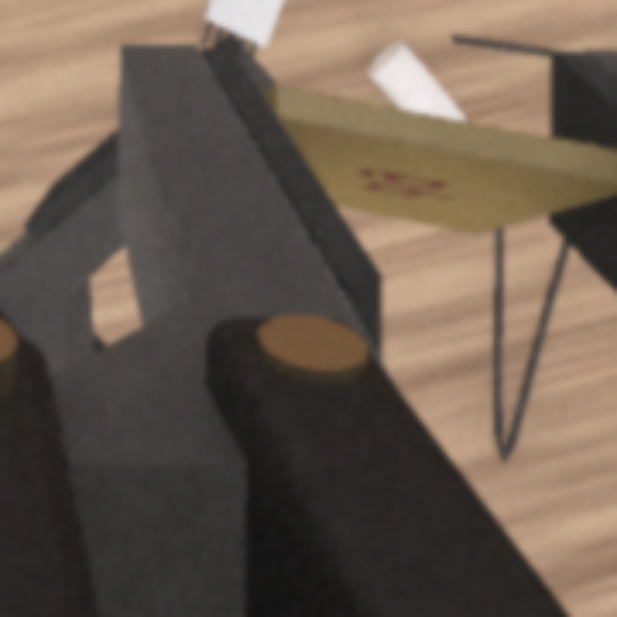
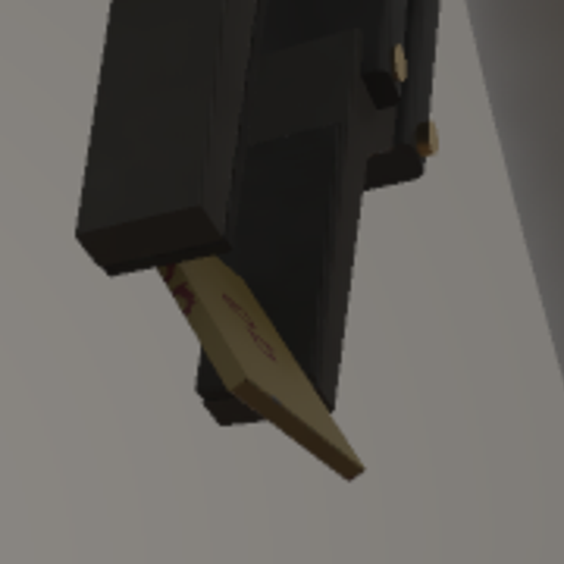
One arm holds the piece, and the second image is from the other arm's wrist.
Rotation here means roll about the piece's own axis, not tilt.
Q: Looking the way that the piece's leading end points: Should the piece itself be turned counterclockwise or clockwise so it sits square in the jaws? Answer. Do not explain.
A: counterclockwise
